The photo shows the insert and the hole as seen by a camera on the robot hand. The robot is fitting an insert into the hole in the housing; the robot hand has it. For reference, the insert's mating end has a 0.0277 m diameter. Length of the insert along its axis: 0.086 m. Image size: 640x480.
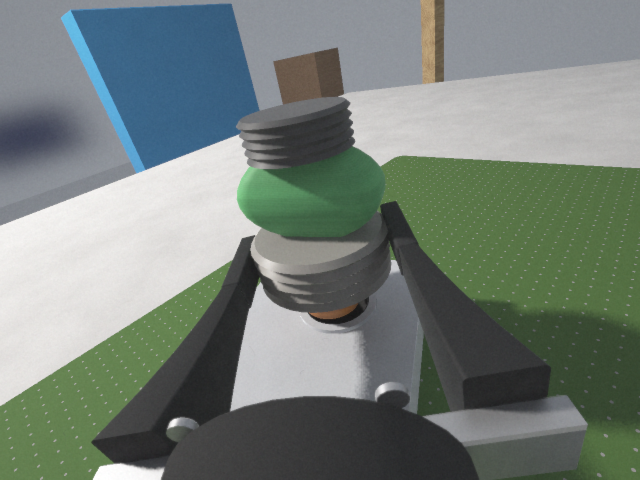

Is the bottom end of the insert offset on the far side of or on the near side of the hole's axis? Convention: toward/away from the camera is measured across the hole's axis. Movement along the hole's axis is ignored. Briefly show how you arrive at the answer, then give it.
Lower end at (332, 299), hole at (337, 300)
Gap along the axis ≈ 4.6 mm
Pushed straight in, it lands at (333, 306)
Its miss has a component of 4.5 px to the near side
Scale that way ≈ 1.37 px/mm
Offset = 4.5 / 1.37 = 3.3 mm
Answer: near side
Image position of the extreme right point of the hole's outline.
(366, 294)
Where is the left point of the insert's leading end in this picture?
(305, 304)
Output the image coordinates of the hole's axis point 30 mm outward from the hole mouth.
(326, 250)
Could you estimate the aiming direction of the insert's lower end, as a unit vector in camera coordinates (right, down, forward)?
[0.18, 0.85, 0.50]
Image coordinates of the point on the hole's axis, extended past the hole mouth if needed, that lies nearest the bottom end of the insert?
(335, 293)
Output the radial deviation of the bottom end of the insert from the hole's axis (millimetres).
4.0 mm
